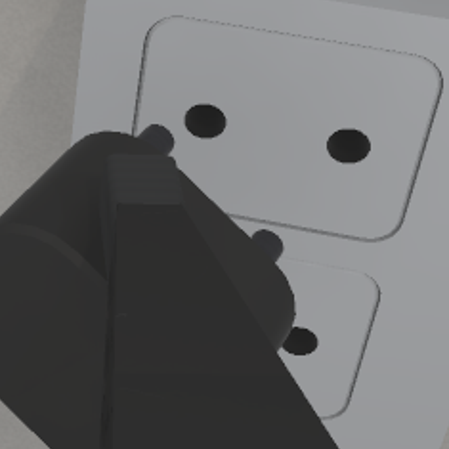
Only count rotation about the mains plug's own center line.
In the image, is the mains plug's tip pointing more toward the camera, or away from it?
away

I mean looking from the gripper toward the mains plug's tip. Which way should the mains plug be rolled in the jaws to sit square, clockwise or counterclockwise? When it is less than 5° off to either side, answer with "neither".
counterclockwise

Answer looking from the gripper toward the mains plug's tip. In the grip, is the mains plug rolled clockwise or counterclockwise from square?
clockwise

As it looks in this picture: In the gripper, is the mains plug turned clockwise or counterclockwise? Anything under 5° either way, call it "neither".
clockwise
